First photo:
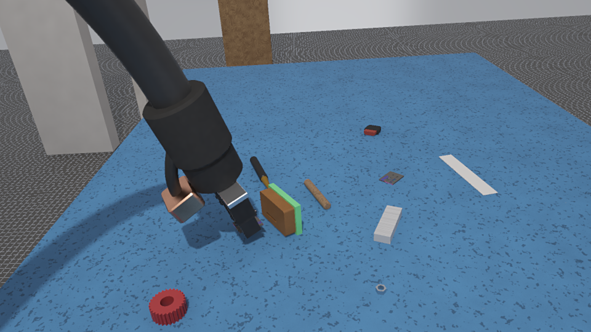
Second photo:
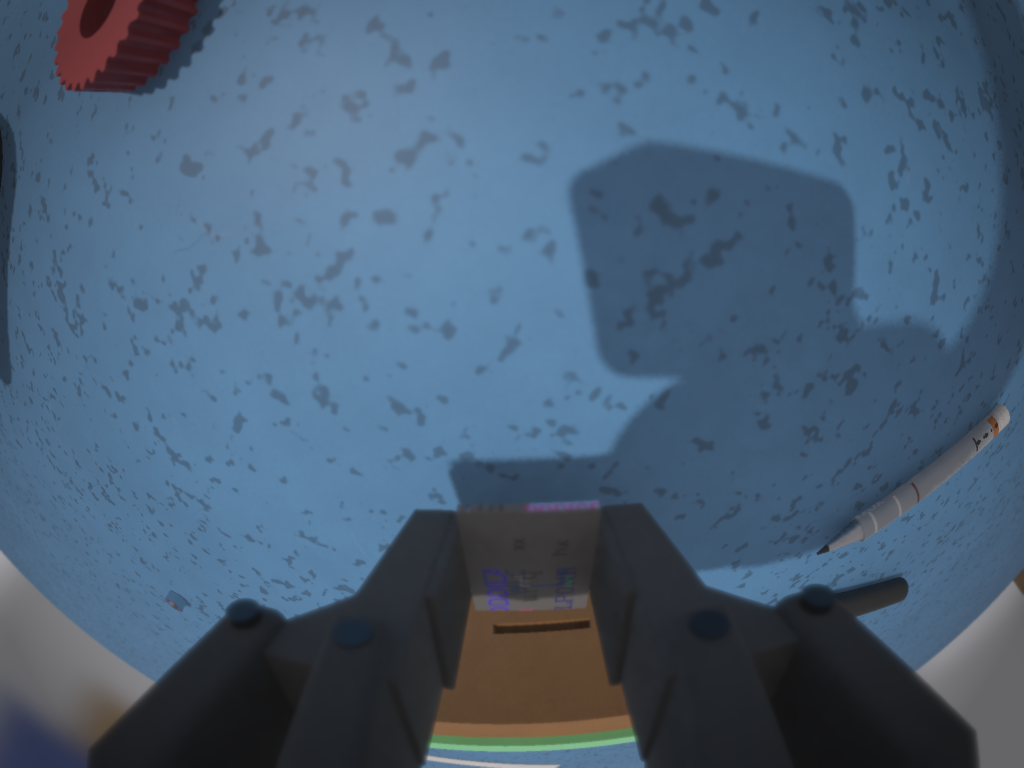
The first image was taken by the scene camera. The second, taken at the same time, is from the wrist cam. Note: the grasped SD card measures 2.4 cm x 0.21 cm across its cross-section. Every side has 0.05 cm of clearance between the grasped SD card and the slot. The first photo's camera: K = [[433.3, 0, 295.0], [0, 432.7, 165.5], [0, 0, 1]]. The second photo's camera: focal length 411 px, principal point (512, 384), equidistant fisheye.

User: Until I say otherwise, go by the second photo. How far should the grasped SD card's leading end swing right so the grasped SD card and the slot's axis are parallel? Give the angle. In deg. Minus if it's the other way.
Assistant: 4

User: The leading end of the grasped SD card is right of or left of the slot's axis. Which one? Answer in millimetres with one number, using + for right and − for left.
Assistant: -1.9

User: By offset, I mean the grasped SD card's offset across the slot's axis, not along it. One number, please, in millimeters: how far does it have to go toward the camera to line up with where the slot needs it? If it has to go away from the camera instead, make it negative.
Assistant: -3.8 mm
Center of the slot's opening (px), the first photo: (271, 217)
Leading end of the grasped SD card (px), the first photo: (259, 219)
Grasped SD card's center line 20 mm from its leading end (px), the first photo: (244, 224)
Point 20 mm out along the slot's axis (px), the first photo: (257, 222)
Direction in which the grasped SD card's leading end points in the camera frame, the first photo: [0.88, -0.27, 0.40]
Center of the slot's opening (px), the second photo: (541, 626)
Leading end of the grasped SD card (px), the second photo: (530, 606)
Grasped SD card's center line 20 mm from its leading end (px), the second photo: (529, 552)
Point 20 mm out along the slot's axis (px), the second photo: (536, 585)
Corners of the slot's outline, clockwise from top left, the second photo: (493, 623), (589, 617), (590, 627), (492, 633)
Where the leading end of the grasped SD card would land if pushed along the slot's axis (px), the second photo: (535, 640)
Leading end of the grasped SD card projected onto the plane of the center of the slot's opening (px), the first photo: (271, 215)

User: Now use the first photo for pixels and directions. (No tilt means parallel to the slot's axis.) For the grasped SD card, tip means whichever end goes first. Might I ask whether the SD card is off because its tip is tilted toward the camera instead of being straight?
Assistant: Yes

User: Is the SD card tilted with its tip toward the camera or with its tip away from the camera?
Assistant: It's tilted 3° with its tip toward the camera.

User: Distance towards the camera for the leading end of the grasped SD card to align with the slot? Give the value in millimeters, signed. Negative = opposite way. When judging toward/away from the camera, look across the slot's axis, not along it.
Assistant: -3.6

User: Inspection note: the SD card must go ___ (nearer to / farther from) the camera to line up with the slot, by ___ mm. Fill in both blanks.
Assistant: Farther from, 3.6 mm
